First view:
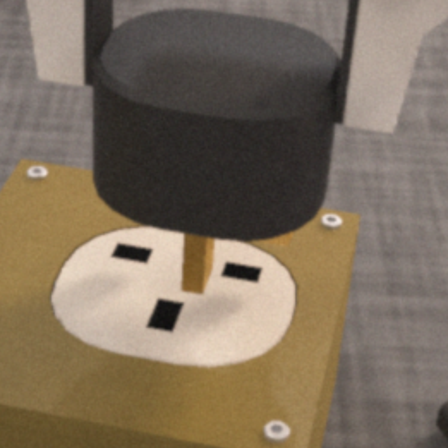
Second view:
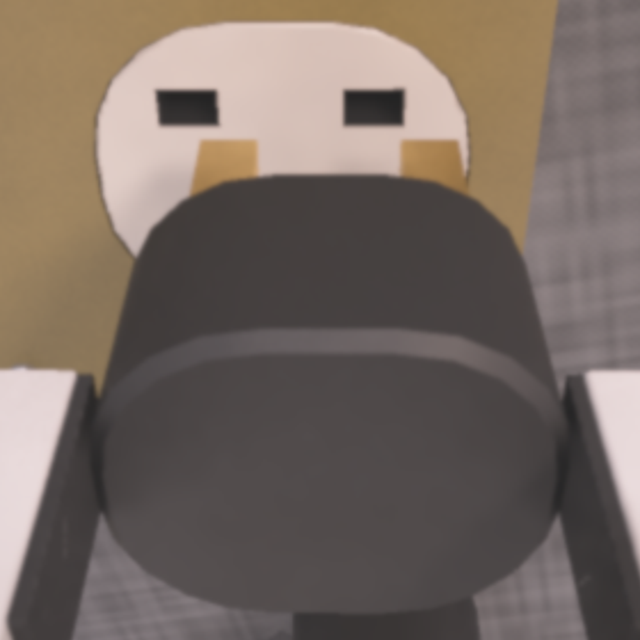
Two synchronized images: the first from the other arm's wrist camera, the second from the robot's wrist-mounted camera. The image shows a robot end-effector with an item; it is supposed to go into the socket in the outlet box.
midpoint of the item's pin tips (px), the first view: (206, 258)
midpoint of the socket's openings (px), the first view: (175, 291)
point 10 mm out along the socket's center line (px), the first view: (176, 248)
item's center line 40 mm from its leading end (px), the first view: (218, 61)
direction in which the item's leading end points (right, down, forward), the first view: [-0.04, 0.79, 0.61]
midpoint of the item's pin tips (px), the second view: (329, 223)
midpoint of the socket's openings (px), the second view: (282, 176)
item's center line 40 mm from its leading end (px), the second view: (329, 487)
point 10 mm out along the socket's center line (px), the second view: (279, 222)
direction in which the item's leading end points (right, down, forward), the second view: [0.01, -0.59, 0.80]
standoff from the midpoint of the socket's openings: 9.4 mm
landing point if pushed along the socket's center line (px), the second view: (329, 181)
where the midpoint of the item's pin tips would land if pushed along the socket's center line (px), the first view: (203, 298)
